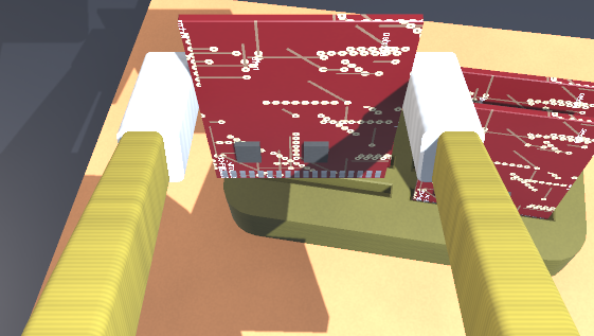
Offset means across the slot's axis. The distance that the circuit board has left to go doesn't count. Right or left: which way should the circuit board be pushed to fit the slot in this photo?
It should be pushed to the right.

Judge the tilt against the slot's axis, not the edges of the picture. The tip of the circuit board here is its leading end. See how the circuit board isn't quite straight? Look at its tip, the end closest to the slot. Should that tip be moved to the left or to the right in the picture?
Right

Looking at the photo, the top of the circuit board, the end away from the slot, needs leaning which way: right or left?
left

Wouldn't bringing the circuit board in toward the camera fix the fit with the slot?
No

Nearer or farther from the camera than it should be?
nearer

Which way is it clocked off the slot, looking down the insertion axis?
Counterclockwise
